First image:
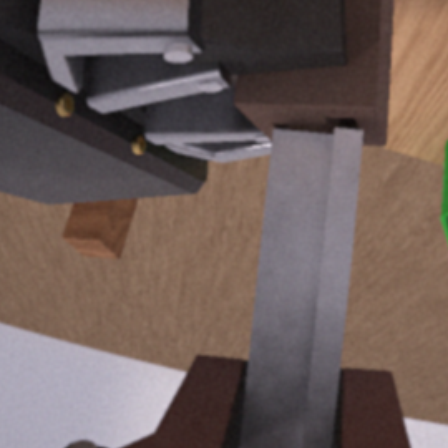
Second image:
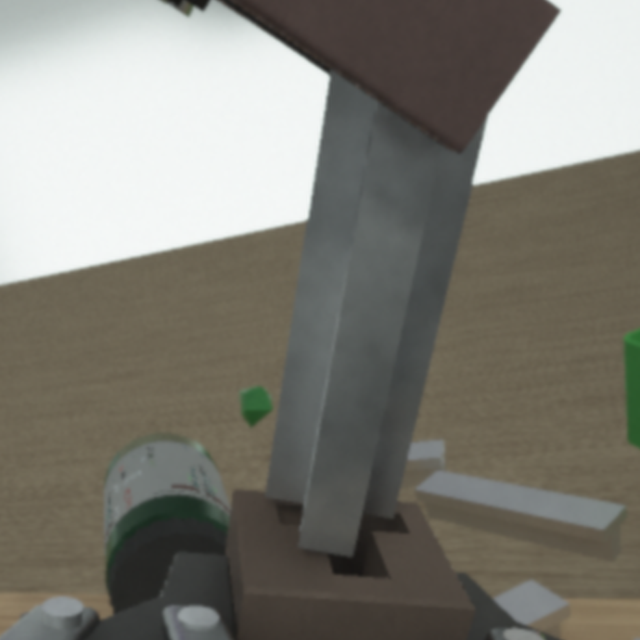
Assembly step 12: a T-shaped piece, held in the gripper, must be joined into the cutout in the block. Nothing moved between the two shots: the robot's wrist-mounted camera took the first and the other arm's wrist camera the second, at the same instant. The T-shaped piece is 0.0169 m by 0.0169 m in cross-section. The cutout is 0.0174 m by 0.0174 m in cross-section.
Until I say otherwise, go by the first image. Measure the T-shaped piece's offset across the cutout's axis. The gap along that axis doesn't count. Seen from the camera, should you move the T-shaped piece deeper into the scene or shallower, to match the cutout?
Deeper
